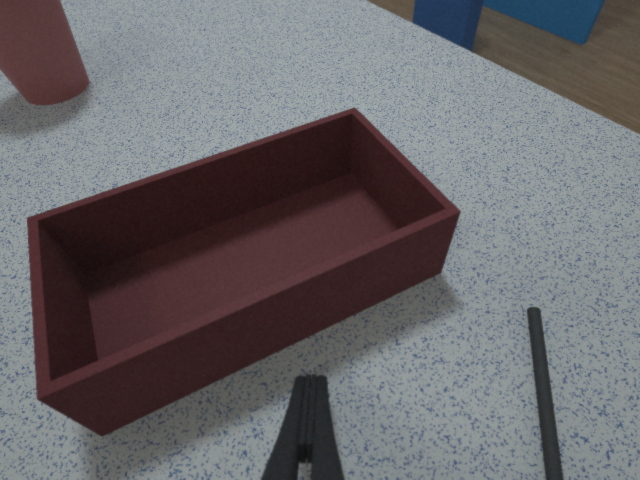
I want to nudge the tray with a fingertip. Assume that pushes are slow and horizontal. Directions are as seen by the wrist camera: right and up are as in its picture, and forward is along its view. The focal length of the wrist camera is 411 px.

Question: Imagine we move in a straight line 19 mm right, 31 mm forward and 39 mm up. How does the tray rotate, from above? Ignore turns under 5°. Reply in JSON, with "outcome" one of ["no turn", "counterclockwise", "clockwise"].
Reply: {"outcome": "counterclockwise"}

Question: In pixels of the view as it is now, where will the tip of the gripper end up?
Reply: (356, 270)

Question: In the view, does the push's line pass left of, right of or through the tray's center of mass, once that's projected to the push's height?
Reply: Right of it

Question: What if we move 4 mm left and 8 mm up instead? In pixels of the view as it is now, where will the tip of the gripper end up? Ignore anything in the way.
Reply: (300, 361)
